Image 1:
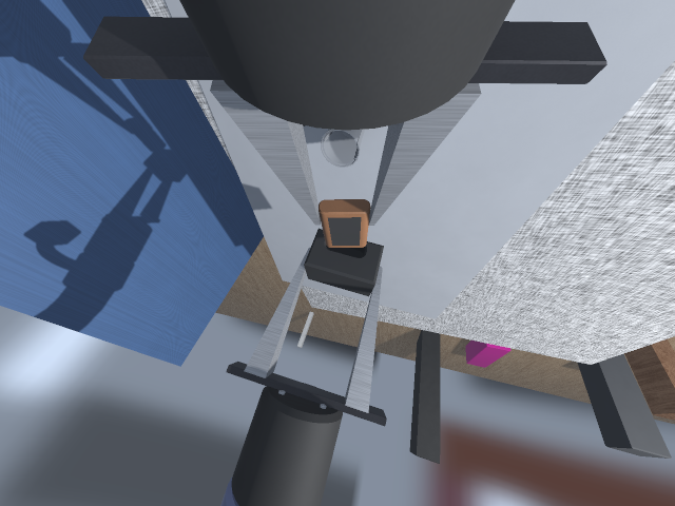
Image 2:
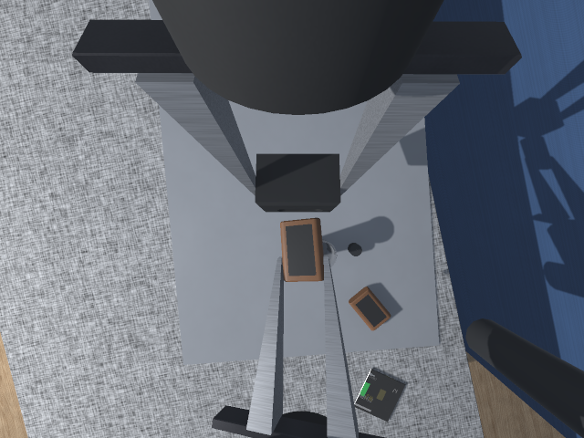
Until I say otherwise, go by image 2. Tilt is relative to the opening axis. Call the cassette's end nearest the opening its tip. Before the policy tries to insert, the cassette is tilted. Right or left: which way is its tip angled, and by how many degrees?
Left, 4 degrees
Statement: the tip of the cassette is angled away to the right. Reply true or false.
false
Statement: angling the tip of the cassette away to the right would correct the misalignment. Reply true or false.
true
